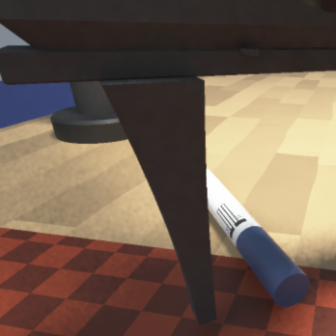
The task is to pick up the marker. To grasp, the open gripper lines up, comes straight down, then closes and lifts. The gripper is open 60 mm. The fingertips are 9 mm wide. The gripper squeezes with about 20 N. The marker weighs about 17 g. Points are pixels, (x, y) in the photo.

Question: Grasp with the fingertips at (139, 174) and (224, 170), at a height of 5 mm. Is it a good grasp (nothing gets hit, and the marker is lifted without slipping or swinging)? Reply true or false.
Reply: false
